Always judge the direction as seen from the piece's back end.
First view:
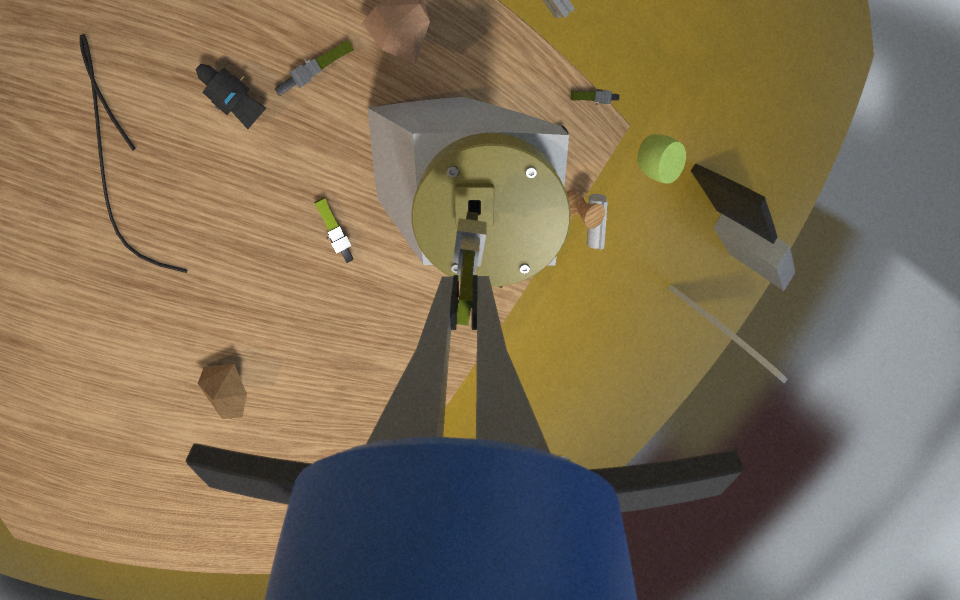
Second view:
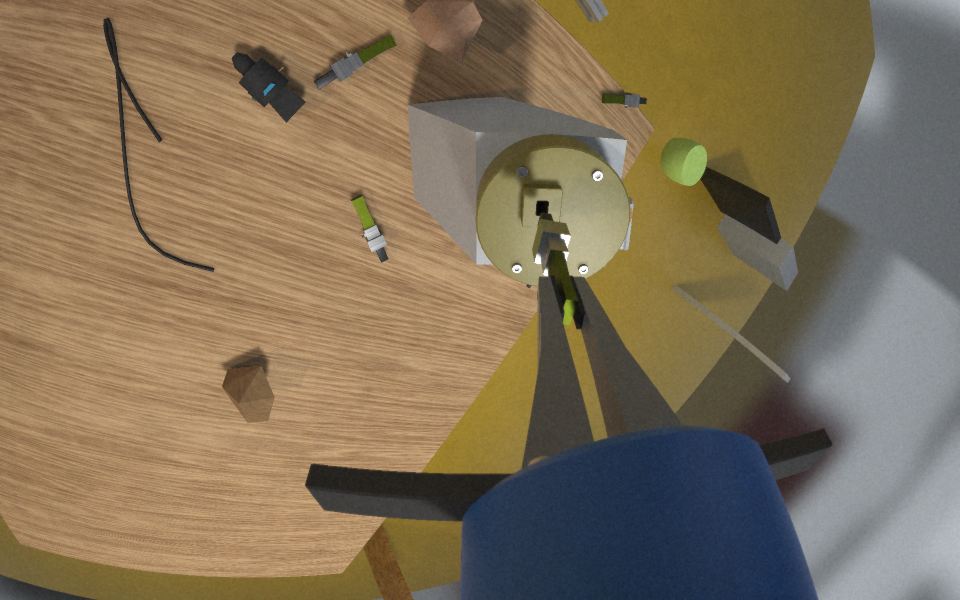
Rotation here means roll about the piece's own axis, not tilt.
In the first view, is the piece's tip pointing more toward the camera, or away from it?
away

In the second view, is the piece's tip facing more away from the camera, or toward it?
away

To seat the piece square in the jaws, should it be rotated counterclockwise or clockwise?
counterclockwise

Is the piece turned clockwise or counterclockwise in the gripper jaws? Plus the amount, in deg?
clockwise, 9 degrees
